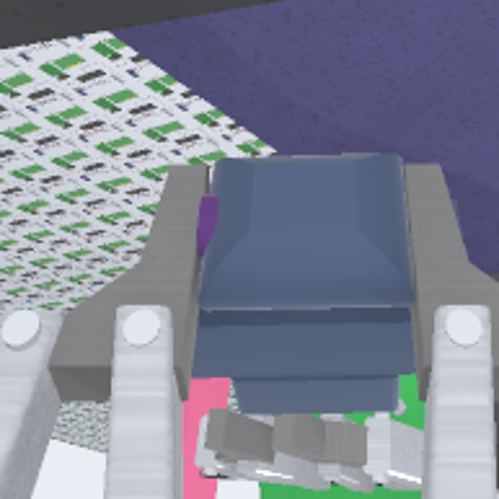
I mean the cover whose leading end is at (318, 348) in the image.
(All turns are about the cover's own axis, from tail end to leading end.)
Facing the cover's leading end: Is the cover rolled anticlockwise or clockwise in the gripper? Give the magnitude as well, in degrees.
0°
